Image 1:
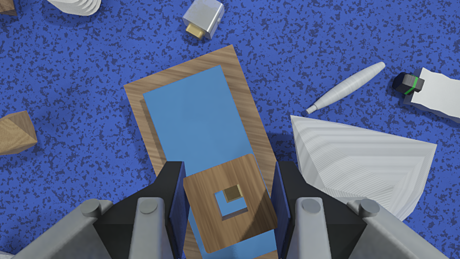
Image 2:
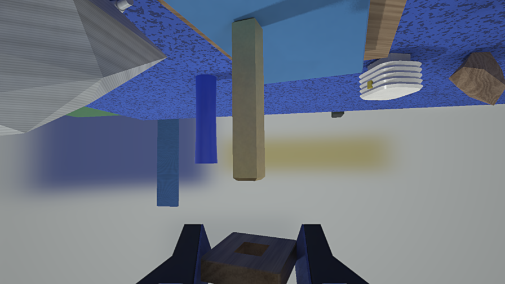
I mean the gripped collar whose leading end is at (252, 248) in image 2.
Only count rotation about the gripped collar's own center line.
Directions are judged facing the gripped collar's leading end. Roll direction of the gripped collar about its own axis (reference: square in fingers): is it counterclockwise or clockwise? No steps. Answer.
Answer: Clockwise

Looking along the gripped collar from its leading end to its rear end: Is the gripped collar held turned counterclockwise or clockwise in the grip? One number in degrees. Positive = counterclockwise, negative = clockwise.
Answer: -20.1

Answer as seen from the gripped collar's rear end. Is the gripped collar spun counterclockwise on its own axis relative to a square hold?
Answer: Yes

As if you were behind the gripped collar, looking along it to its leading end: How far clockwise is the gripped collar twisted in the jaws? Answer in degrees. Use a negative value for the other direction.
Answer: -20.1
